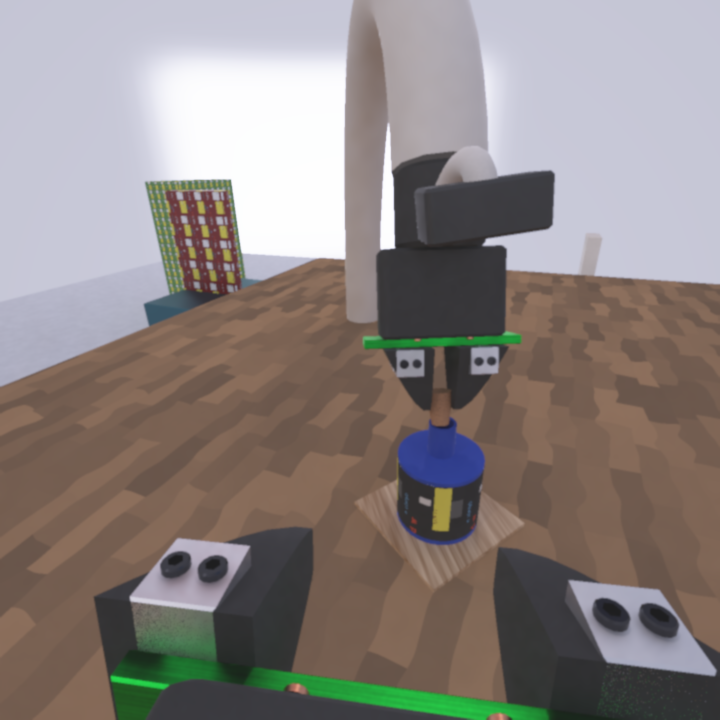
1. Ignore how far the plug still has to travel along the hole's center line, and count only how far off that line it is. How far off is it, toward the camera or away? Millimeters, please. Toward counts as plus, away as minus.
+4.0 mm
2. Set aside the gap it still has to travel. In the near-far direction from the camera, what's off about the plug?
It's too near the camera.
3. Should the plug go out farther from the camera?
Yes
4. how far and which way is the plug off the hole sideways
1.8 mm left
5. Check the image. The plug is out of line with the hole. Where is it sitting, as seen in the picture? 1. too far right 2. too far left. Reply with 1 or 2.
2
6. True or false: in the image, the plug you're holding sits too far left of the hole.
True
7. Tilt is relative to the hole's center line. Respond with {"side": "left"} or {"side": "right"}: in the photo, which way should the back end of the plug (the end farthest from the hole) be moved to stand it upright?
{"side": "right"}
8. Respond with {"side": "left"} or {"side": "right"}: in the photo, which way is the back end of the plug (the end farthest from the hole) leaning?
{"side": "left"}
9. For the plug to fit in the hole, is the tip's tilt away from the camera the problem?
No
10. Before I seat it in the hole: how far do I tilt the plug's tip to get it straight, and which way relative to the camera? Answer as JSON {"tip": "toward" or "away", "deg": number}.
{"tip": "away", "deg": 16}
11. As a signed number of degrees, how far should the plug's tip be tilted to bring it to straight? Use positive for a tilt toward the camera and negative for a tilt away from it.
-16°
